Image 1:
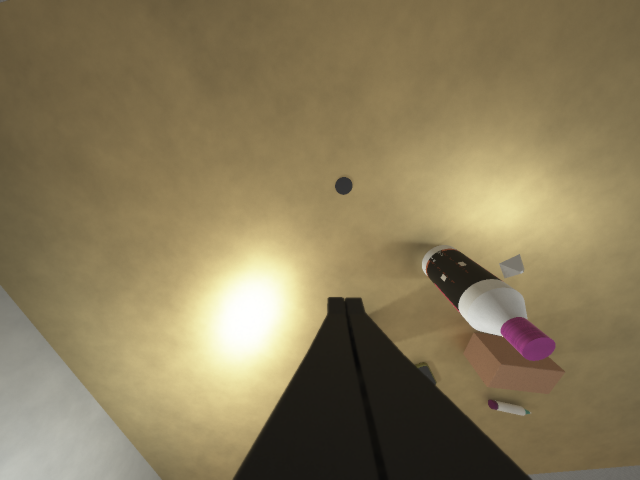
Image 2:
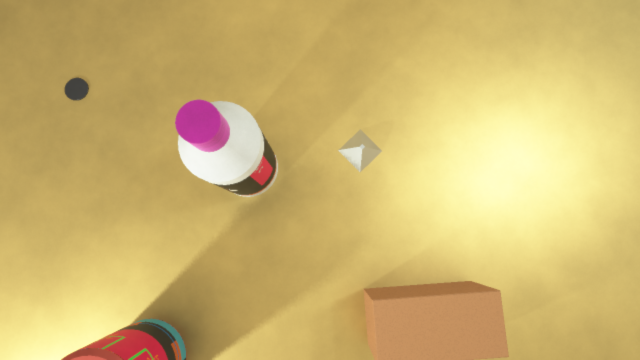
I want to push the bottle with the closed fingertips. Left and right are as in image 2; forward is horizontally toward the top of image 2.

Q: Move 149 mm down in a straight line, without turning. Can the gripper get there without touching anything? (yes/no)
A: yes
